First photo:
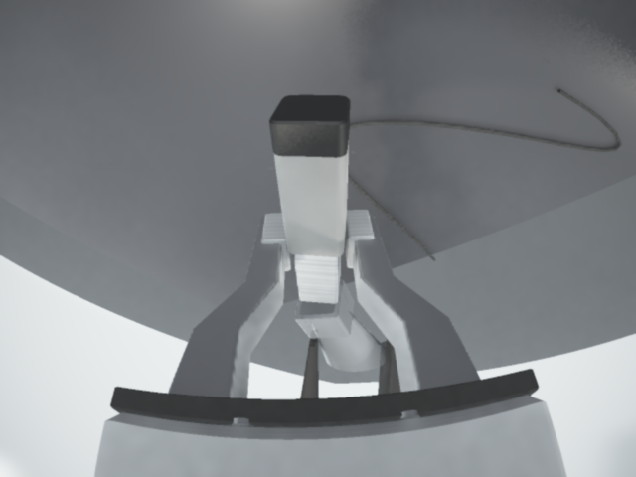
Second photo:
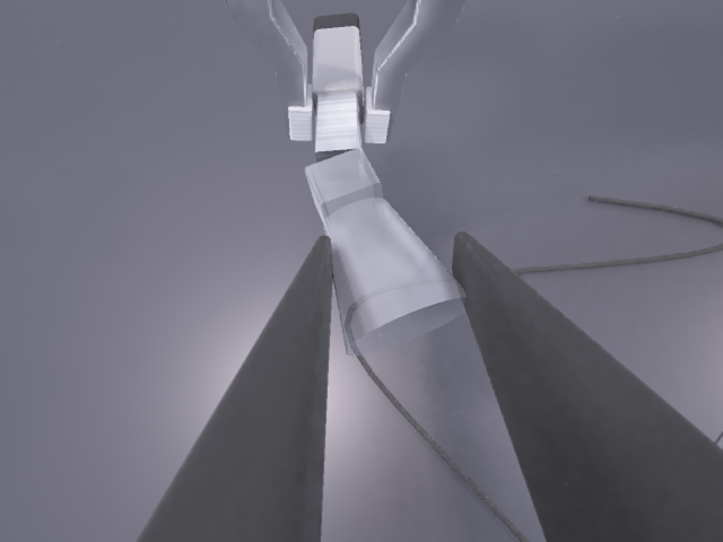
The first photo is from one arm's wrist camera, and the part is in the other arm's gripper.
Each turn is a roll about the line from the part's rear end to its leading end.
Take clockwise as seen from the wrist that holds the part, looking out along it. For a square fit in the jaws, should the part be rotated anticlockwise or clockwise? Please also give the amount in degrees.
6 degrees clockwise
